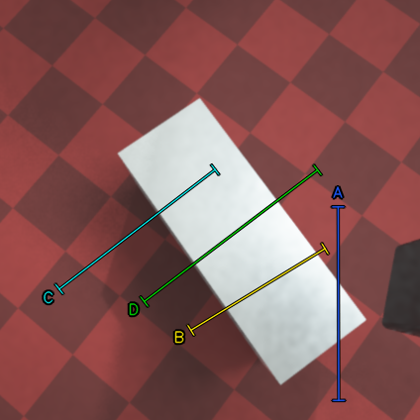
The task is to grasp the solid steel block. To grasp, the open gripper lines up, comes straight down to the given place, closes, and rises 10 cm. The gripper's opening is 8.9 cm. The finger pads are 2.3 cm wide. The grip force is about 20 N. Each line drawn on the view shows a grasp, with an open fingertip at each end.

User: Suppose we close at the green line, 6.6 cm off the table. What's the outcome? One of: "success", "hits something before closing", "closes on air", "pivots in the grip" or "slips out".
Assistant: closes on air
